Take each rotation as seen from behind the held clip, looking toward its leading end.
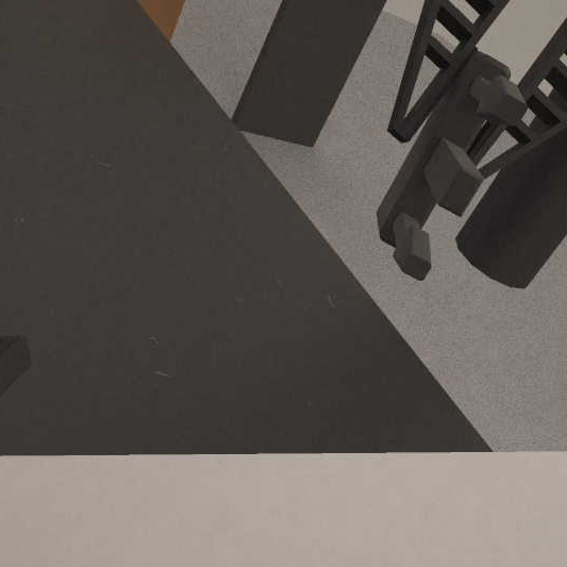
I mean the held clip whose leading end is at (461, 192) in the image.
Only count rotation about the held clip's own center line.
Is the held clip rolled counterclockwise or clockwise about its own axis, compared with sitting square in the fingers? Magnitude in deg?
12° clockwise
